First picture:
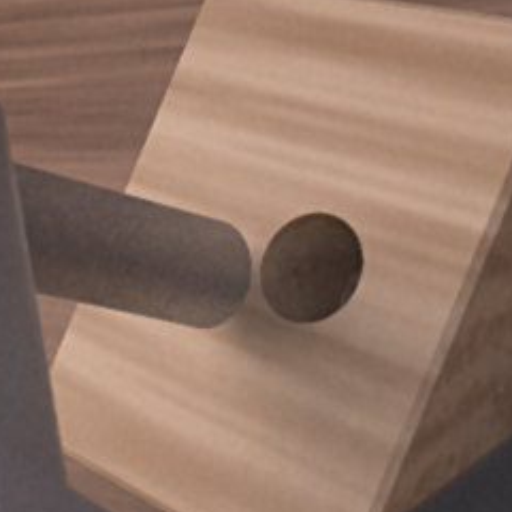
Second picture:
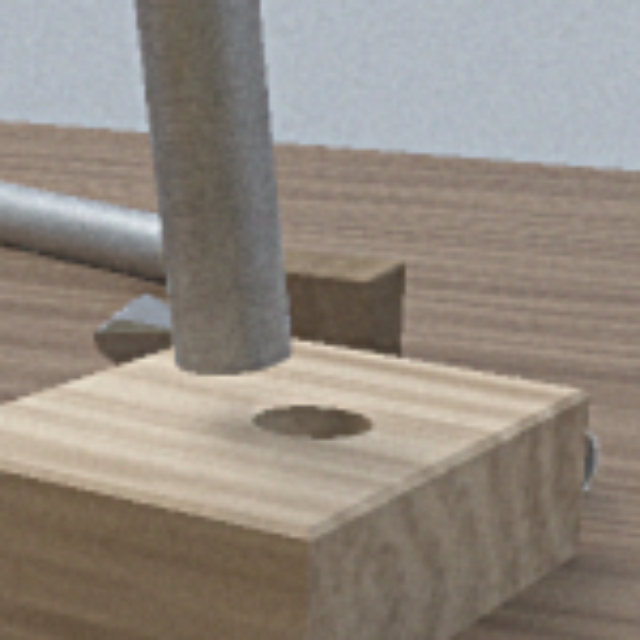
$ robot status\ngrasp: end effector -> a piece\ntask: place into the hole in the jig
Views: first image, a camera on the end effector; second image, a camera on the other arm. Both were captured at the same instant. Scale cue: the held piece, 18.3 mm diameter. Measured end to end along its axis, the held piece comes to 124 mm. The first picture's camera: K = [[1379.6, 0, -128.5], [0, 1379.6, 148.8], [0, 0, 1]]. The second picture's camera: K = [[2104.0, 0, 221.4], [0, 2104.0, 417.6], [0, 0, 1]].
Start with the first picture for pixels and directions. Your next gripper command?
Swing the piece's rear end 7.8° up in the image and 3.5° toward the camera, pivoting on its tip. Move the piece 8.4 mm up in the image and 9.7 mm toward the camera. Then guide it straight in.
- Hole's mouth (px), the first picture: (309, 267)
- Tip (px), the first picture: (208, 273)
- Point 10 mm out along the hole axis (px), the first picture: (276, 250)
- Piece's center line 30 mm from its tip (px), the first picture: (75, 240)
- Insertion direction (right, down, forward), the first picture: [0.73, 0.33, 0.60]
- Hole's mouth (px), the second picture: (313, 421)
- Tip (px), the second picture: (233, 356)
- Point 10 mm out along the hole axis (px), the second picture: (315, 360)
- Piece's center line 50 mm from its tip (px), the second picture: (200, 35)
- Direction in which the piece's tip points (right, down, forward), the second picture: [0.10, 0.94, 0.33]
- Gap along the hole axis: 10.4 mm
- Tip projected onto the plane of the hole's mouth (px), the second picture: (231, 420)
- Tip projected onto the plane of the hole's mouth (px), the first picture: (243, 290)

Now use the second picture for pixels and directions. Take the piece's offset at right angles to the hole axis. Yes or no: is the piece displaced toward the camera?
Yes

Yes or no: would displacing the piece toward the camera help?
No

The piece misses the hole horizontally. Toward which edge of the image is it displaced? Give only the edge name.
left
